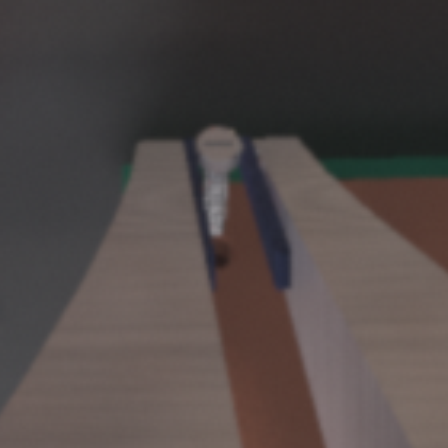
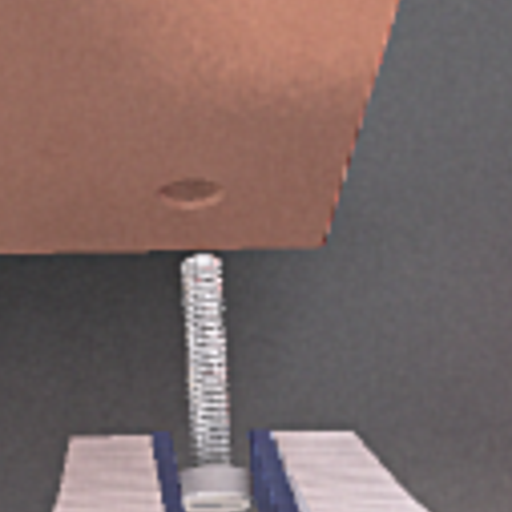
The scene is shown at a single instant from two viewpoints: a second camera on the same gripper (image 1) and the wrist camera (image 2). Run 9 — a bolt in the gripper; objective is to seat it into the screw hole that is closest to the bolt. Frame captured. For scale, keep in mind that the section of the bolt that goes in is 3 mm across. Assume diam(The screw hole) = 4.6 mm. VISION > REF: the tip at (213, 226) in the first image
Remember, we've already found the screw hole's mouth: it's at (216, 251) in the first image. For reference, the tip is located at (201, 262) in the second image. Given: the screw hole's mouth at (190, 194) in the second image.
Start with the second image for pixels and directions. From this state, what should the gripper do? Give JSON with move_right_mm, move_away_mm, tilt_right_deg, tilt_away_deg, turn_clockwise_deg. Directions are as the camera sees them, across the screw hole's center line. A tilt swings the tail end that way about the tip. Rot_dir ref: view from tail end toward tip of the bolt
{"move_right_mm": -0.5, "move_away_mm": -0.5, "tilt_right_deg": 0, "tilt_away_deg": 0, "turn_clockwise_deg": 0}
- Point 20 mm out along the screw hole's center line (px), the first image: (221, 165)
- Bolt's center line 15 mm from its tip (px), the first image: (217, 160)
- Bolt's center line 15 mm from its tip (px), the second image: (211, 458)
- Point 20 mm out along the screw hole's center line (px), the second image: (204, 450)
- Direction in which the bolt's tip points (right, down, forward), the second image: [-0.02, -0.88, 0.48]
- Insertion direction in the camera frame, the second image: [-0.02, -0.88, 0.48]
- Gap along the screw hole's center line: 5.4 mm
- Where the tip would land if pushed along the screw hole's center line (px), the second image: (197, 196)
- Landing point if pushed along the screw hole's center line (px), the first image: (212, 248)
